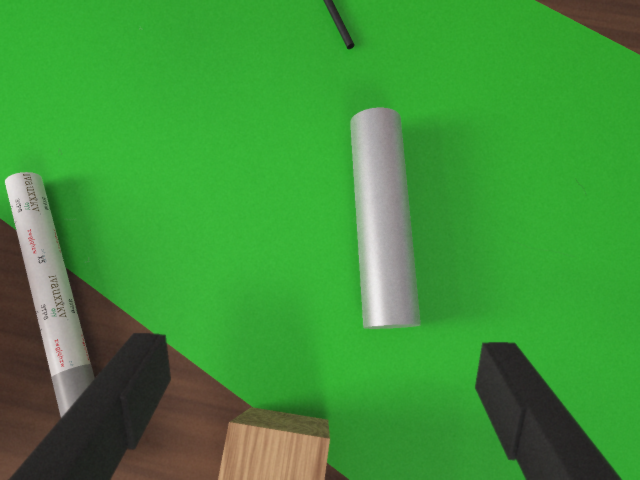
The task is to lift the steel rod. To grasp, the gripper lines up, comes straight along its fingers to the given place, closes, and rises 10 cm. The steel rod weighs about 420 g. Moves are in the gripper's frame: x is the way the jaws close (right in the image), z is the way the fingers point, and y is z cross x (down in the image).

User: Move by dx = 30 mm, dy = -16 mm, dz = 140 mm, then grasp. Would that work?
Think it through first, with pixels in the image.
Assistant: Open fingertips: (319, 166) and (456, 169)
Their height above the table: 10 mm
Way in: clear.
The fingers overlap it by 23 mm from their tips.
Width at the pads: 25 mm
Once gripped, the pads press on it head-on.
Weight: about 420 g
Center of mass: (383, 217)
The pads can hold that.
Answer: Yes.
